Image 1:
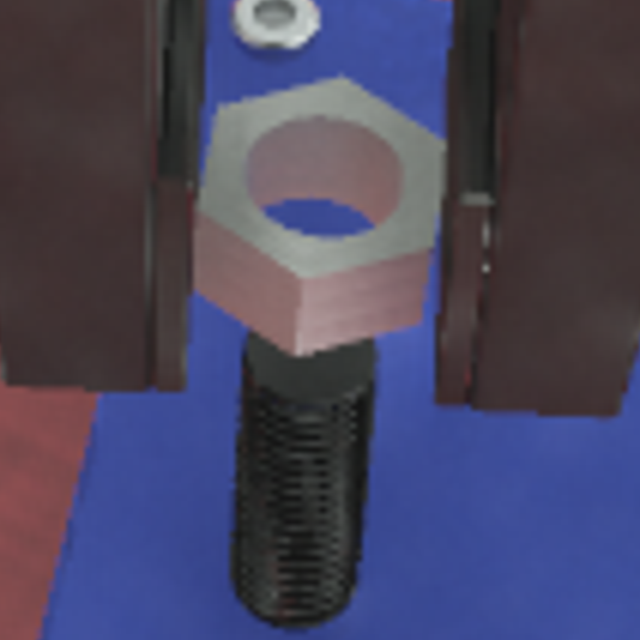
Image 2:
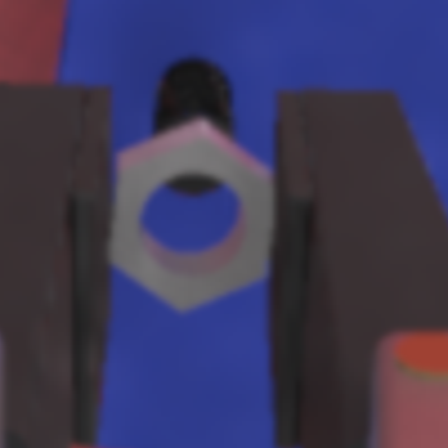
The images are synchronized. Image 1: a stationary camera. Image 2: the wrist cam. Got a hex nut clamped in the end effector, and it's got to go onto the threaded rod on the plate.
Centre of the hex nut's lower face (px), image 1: (312, 257)
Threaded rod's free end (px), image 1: (310, 350)
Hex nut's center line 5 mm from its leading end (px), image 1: (321, 198)
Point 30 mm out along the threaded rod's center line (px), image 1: (336, 12)
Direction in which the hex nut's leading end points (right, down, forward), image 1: [-0.02, 0.61, 0.79]
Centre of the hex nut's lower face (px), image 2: (189, 204)
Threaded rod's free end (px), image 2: (193, 156)
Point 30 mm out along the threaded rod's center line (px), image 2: (192, 271)
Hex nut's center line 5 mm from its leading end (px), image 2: (191, 219)
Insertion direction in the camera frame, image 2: [-0.01, -0.33, 0.94]
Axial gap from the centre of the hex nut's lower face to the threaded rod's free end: 10 mm
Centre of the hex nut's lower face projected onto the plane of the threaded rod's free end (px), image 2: (189, 169)
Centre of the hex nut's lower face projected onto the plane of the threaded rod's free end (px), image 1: (304, 367)
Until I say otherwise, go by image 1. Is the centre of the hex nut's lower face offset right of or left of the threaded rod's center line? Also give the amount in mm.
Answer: 0 mm
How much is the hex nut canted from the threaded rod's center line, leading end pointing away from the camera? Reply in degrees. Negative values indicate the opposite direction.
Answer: -4
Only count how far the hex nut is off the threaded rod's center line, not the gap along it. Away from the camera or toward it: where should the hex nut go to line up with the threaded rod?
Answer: Away from it
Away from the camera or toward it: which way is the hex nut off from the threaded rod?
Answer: toward
